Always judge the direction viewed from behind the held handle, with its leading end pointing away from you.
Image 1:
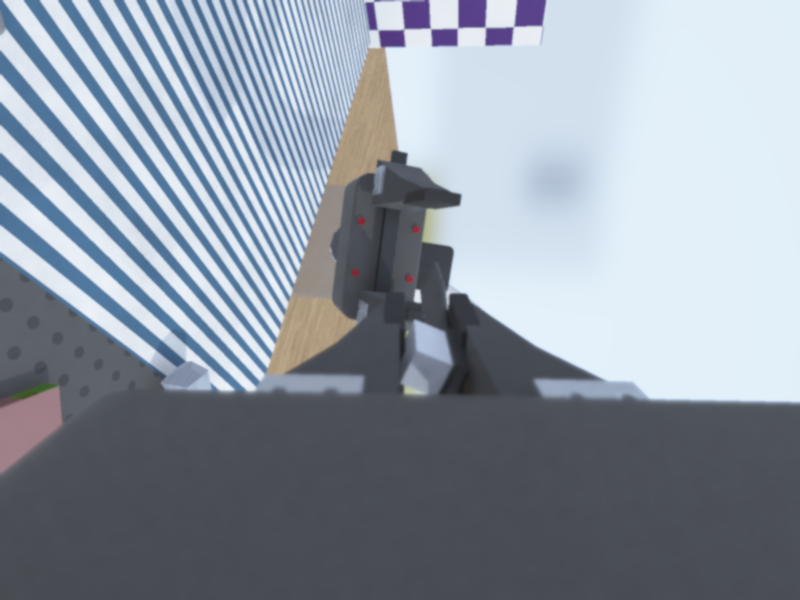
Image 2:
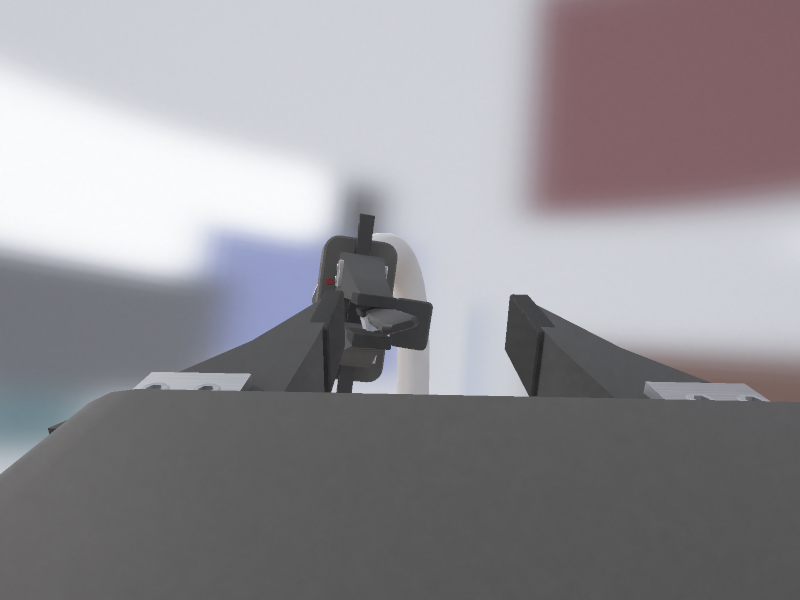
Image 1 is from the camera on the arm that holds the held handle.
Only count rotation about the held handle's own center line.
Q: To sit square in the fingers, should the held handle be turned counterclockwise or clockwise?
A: Counterclockwise
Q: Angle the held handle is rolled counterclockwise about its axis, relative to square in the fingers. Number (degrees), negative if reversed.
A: -23
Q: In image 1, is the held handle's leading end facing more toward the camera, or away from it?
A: Away
